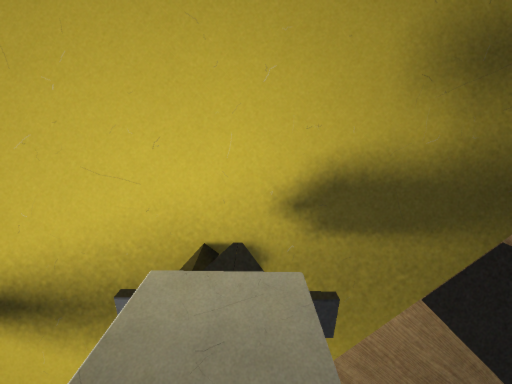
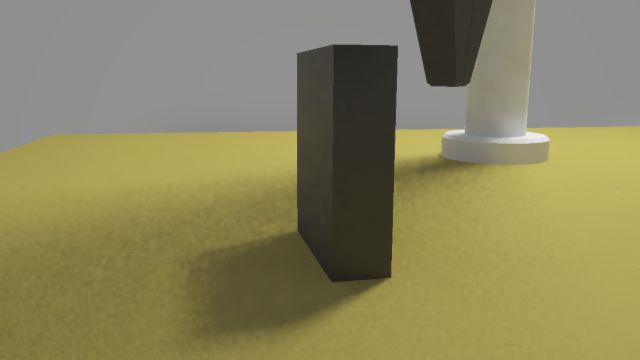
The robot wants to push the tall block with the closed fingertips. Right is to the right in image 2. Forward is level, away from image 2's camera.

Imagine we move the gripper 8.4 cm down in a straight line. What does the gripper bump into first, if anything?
The table
